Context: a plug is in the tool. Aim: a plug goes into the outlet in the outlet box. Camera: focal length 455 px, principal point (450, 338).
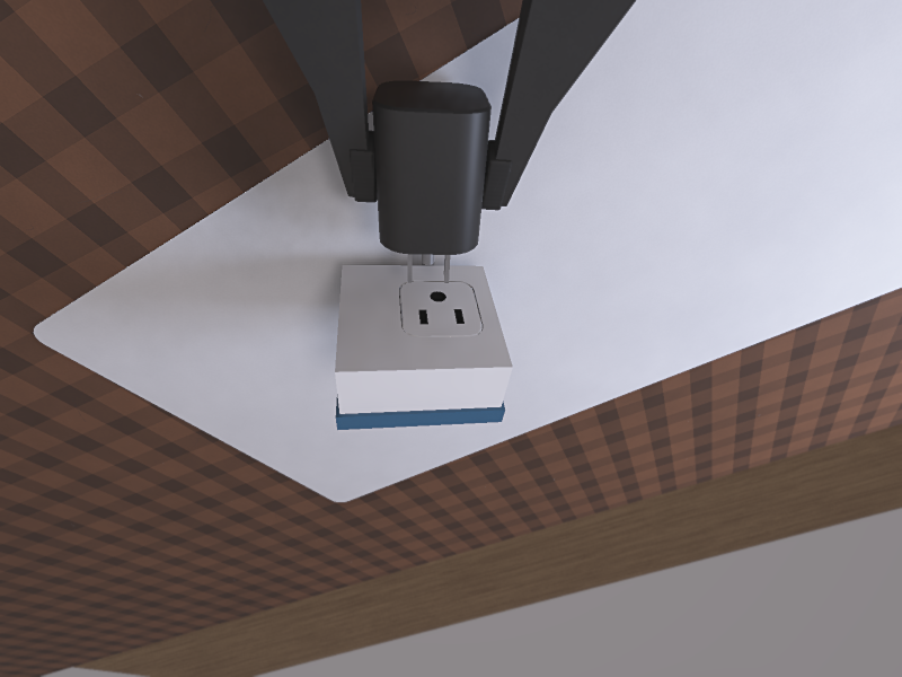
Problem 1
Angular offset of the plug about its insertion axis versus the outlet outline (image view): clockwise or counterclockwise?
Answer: clockwise
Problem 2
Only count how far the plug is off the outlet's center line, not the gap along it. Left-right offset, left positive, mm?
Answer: 5.4 mm
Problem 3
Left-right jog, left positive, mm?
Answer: -5.4 mm
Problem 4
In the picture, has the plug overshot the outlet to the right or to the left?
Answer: It has overshot to the left.
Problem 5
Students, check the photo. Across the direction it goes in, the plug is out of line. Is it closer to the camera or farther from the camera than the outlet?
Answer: Farther
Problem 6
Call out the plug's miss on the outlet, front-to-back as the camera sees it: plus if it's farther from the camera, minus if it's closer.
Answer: +9.2 mm
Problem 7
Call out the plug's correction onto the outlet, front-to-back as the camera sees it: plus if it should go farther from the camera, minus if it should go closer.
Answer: -9.2 mm
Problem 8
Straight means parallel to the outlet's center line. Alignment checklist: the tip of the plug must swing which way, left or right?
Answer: left
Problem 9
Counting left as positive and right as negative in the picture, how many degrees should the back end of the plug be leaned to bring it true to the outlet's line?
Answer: -3.0°
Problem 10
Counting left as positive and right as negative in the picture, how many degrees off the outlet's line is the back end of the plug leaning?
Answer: 3.0°
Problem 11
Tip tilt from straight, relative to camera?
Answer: 5.2° toward the camera.
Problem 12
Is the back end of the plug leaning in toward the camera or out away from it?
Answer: away
